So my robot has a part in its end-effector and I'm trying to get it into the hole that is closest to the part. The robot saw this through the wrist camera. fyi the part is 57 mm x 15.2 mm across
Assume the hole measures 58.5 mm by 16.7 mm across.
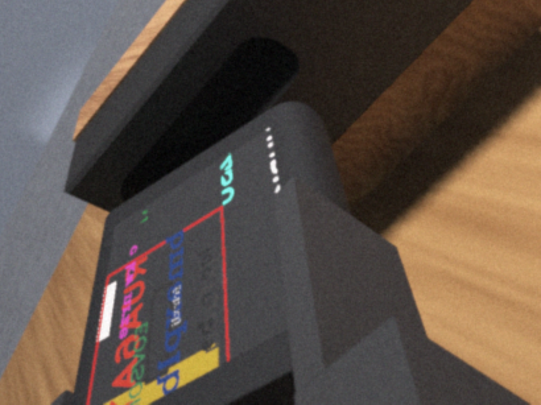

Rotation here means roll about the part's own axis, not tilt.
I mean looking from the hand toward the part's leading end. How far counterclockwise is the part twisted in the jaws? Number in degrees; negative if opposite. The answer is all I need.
-12

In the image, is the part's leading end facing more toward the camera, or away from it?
Away

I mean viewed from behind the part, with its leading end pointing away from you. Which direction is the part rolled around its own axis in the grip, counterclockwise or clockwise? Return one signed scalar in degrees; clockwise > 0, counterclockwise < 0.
12
